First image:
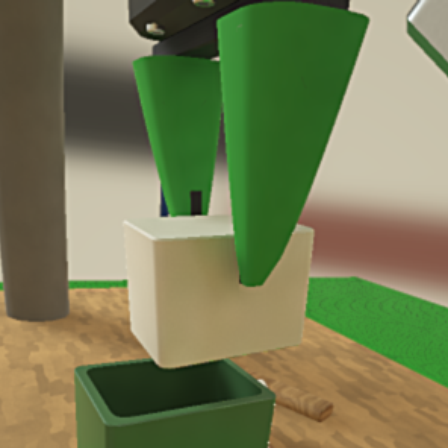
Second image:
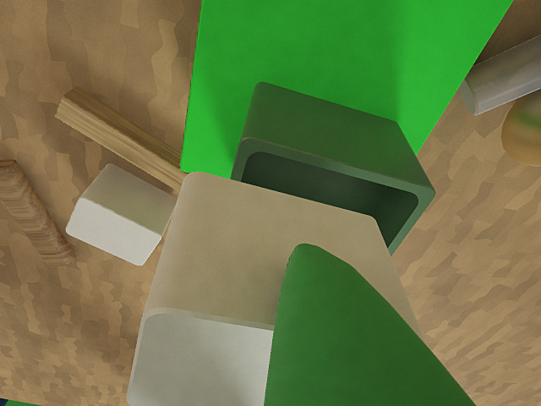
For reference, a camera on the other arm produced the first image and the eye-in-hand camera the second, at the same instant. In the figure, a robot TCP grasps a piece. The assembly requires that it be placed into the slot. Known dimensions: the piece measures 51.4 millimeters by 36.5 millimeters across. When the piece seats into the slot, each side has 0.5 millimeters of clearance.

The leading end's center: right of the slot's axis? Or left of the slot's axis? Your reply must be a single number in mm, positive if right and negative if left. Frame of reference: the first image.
+13.0
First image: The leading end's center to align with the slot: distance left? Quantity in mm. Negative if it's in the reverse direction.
+13.0
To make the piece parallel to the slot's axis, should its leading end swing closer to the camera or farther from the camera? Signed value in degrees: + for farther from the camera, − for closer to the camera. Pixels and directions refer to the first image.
-3
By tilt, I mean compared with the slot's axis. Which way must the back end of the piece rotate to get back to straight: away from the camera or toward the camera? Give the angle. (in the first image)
Away from the camera, 3°
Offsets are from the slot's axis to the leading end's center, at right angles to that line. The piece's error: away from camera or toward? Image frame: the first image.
Away from the camera.
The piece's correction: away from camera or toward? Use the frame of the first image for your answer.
Toward the camera.
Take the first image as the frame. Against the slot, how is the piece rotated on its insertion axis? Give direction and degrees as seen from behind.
Clockwise 3°
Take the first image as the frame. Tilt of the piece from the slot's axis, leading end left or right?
Right
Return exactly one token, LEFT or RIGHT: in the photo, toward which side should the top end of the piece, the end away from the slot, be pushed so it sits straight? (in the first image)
RIGHT
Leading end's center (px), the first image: (214, 336)
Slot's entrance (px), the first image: (174, 380)
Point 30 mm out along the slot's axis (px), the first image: (178, 295)
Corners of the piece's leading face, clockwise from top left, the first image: (130, 329), (253, 312), (303, 344), (162, 370)
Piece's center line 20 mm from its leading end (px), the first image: (215, 280)
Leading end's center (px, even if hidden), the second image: (267, 243)
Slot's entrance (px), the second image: (316, 220)
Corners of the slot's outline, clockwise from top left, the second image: (249, 147), (424, 196), (367, 276), (224, 242)
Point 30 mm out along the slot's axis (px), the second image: (322, 300)
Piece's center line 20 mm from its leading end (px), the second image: (268, 305)
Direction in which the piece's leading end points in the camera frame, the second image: [-0.03, -0.62, 0.79]
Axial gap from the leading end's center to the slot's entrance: 14.5 mm
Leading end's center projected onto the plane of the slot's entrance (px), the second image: (270, 211)
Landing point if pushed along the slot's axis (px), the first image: (211, 374)
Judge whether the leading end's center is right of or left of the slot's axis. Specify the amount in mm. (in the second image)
14.6 mm left
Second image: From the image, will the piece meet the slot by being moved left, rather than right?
No
